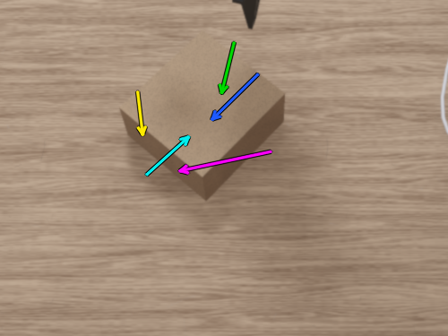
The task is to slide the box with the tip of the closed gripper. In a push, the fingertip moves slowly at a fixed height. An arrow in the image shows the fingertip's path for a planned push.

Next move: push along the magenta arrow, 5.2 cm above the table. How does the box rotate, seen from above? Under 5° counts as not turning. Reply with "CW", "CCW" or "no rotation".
CW
